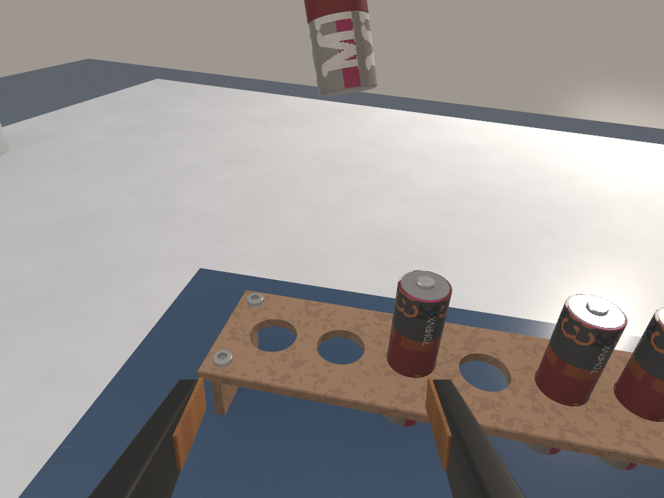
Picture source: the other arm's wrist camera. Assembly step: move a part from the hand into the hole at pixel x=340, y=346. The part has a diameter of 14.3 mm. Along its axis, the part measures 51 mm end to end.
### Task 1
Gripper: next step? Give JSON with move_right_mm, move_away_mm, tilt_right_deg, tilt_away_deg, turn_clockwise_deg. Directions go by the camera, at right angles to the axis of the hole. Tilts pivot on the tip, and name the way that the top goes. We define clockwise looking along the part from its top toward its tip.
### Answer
{"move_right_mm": 2.5, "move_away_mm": -11.8, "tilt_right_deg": 12, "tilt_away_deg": -17, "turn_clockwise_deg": 0}
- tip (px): [348, 92]
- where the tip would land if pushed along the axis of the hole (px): [334, 320]
